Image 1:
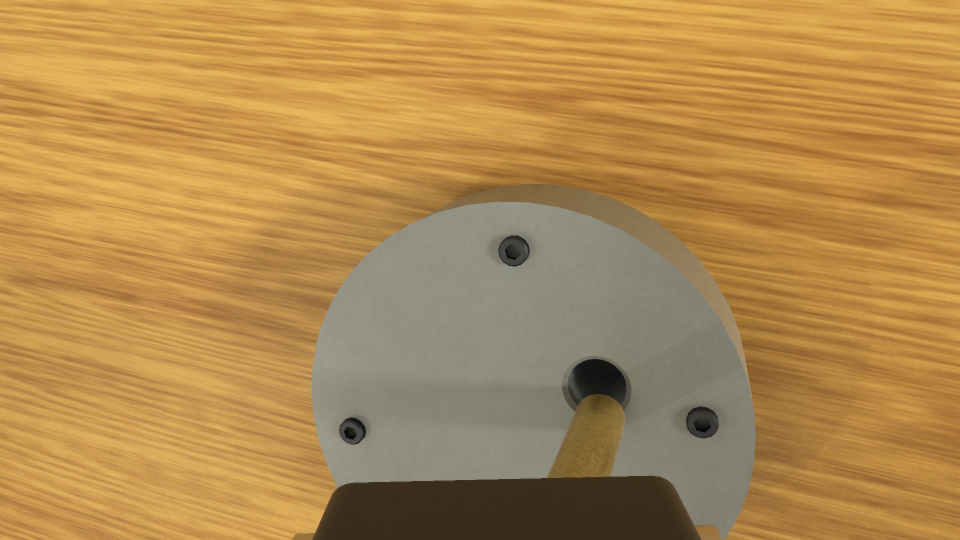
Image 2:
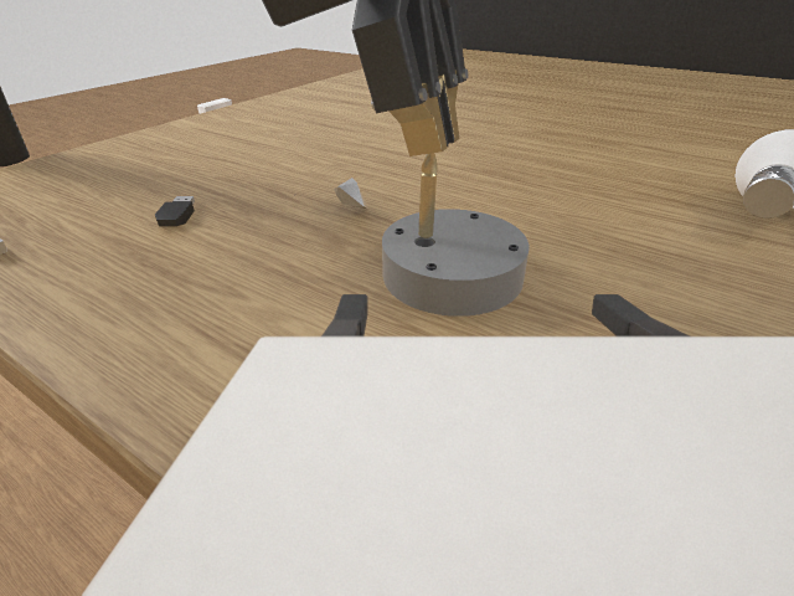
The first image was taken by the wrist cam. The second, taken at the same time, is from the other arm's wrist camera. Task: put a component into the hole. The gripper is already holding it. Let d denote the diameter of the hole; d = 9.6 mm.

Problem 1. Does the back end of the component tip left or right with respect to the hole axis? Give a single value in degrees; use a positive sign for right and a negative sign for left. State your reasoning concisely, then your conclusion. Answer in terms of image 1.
Leading end at [601, 414]
10 mm back along its center line: [591, 443]
If it were straight, that would be at [592, 444]
The difference has a component of 1.8 px left
At about 6.96 px/mm, that's 1.8 / 6.96 = 0.3 mm
Its back end leans asin(0.3 / 10) = 2° that way, so its leading end points right
Answer: -2
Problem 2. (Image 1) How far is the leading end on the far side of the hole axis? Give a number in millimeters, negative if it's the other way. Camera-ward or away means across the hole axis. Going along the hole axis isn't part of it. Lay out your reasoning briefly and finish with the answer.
Image 1: leading end at [601, 414], hole at [596, 388]
Image 2: leading end at [425, 235], hole at [424, 241]
Let g be the gap along the axis, d the offset away from image 1's camera, and s the offset to the right in image 1
s ≈ 2.0 mm
In image 1 it looks 3.7 mm out along the axis: 0.42 g + 0.91 d - 0.02 s = 3.7
In image 2 it looks 3.4 mm out along the axis: 0.88 g + 0.38 d + 0.29 s = 3.4
Solving: g = 1.8 mm, d = 3.3 mm
Answer: +3.3
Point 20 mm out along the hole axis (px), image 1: [577, 447]
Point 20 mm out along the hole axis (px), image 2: [425, 206]
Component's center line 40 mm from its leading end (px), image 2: [429, 161]
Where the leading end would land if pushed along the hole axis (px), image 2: [425, 238]
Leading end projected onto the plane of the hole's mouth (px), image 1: [602, 410]
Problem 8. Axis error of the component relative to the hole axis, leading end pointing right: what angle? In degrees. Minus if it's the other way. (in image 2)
-1
